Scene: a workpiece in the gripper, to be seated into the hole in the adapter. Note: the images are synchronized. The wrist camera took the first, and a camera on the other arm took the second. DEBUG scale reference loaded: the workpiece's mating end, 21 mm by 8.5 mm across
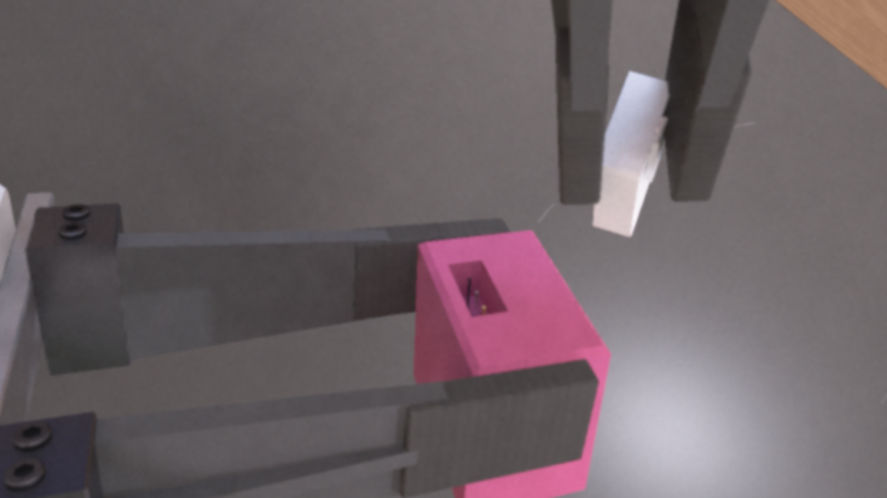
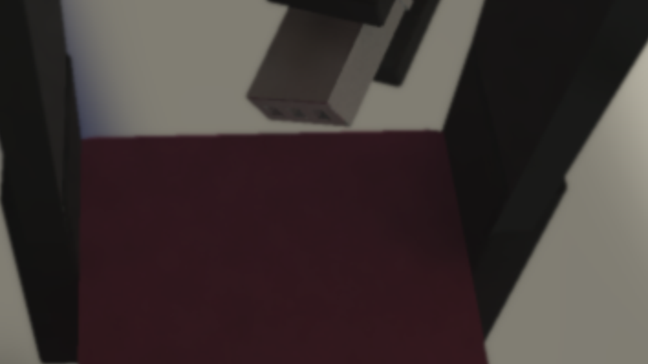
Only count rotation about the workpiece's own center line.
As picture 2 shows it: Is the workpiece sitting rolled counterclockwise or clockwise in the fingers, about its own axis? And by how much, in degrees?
21 degrees counterclockwise
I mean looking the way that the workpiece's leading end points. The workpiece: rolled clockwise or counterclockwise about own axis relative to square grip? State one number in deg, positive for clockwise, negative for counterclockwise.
21
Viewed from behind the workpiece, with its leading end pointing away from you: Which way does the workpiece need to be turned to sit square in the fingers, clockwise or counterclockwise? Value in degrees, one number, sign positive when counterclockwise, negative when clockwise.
21
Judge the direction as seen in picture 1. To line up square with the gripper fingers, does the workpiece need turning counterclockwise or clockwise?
counterclockwise
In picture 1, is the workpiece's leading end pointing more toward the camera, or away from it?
away
